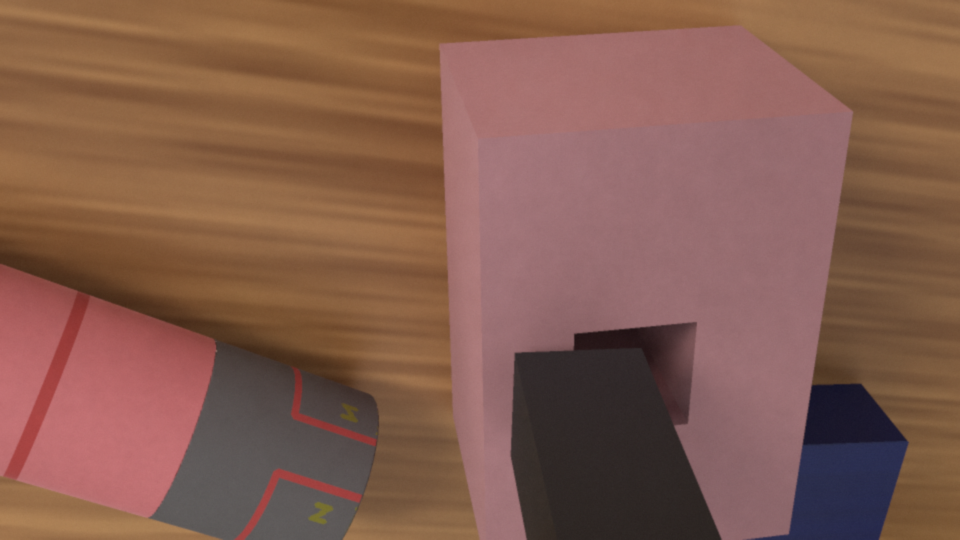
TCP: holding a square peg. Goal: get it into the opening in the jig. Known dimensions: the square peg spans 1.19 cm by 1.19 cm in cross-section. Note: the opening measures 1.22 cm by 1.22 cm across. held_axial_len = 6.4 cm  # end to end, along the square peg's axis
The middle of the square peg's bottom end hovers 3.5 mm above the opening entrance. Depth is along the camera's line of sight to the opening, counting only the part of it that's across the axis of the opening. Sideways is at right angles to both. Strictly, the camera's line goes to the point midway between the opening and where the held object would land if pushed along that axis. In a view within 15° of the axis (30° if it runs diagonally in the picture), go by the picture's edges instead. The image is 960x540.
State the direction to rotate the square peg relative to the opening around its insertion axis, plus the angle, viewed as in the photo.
counterclockwise, 2.1°
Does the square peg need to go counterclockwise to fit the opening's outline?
Yes
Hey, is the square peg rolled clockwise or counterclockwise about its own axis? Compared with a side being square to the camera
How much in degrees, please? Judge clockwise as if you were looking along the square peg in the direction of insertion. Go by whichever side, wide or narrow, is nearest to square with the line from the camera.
Clockwise, 16.8°
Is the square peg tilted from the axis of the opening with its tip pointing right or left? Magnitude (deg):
Right, 2.9°
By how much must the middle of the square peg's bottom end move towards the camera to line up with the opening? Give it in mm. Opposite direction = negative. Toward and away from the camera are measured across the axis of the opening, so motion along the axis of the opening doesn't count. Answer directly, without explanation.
-2.9
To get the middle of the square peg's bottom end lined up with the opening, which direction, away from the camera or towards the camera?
Away
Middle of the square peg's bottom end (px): [574, 403]
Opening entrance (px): [632, 380]
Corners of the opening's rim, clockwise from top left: [574, 333], [697, 321], [688, 424], [571, 436]
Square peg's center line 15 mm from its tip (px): [605, 507]
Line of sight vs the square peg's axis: 36.6°
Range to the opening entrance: 11.0 cm
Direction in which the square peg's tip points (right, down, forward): [-0.09, -0.47, 0.88]
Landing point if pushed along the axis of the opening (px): [566, 382]
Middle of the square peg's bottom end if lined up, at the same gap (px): [642, 400]
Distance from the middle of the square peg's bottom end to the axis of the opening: 6.7 mm
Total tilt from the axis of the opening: 3.1°
